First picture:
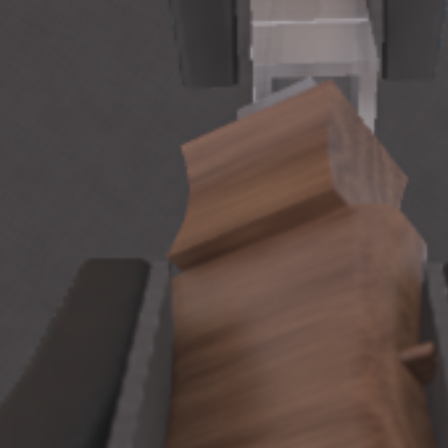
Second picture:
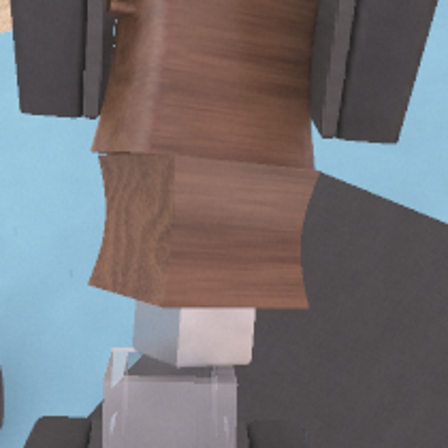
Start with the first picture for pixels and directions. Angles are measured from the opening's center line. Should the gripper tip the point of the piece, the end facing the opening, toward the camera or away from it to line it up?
Away from it

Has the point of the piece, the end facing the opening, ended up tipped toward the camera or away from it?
Toward the camera

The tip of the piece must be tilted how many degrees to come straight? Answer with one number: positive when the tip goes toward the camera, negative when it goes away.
-4°

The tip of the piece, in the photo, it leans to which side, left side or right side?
right

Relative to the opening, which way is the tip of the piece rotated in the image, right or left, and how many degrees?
Right, 4 degrees

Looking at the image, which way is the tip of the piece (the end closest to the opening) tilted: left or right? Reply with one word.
right

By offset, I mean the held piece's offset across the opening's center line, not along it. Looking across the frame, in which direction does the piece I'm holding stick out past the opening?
To the left.

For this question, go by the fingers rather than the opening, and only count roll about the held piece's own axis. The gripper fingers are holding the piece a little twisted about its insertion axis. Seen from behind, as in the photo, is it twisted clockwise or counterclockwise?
Counterclockwise

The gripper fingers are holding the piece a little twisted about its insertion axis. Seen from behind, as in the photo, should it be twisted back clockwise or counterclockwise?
Clockwise

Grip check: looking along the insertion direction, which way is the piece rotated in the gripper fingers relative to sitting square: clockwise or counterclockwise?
Counterclockwise

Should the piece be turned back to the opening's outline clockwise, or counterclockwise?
clockwise

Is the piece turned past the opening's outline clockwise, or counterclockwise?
counterclockwise

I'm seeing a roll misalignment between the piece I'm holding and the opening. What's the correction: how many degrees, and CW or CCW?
31° CW
